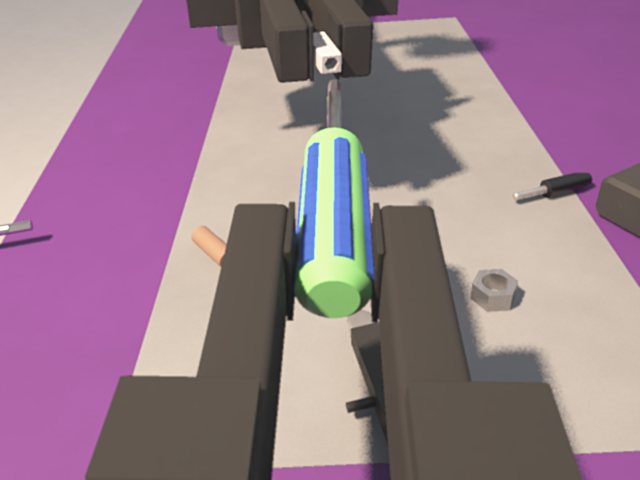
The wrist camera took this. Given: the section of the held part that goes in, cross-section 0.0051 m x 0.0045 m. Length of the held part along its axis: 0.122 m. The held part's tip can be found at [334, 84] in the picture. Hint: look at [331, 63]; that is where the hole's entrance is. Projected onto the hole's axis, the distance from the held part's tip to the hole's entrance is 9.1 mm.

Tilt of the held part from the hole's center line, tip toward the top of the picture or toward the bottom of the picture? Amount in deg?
up, 1 deg

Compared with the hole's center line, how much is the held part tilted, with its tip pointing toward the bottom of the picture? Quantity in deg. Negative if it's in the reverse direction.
-1

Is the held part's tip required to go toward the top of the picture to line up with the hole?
yes

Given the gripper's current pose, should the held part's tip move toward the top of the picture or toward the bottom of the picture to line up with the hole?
up

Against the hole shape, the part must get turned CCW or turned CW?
CW

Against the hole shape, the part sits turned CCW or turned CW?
CCW
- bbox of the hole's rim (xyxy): [324, 57, 338, 70]
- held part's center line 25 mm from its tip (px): [334, 113]
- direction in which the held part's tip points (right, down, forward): [0.02, -0.63, 0.78]
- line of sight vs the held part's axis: 24 deg
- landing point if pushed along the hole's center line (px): [328, 76]
